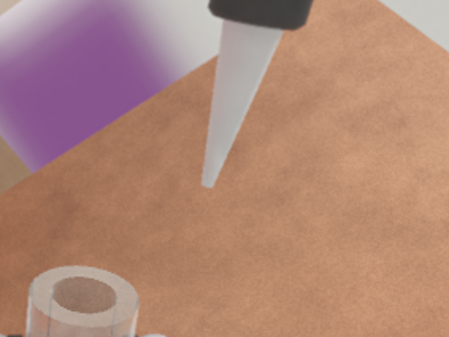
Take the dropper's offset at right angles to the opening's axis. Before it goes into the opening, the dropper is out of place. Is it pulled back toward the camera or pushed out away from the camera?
Pushed out

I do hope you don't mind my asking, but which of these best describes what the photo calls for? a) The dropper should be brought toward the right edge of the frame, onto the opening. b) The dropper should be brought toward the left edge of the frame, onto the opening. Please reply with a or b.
b

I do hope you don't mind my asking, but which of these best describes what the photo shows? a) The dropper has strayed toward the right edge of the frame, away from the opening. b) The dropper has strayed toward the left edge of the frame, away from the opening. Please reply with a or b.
a

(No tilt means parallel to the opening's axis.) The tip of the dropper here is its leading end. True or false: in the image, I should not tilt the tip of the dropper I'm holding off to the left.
True

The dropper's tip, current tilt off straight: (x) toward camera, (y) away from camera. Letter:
x
